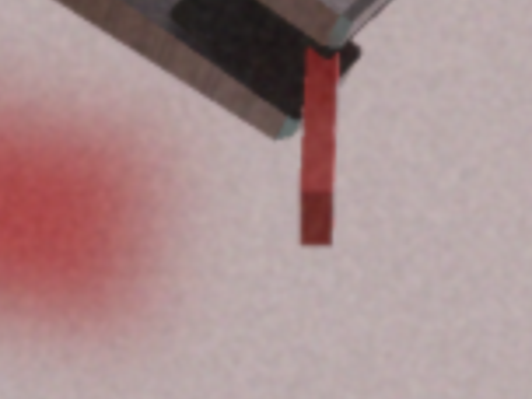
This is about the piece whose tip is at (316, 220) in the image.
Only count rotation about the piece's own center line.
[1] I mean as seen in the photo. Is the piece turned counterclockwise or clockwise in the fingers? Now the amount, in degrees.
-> 16 deg counterclockwise
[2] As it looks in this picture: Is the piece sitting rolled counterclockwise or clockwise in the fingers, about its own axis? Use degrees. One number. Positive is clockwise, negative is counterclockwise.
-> -16
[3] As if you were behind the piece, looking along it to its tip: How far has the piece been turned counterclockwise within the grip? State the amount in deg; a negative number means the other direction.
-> -16
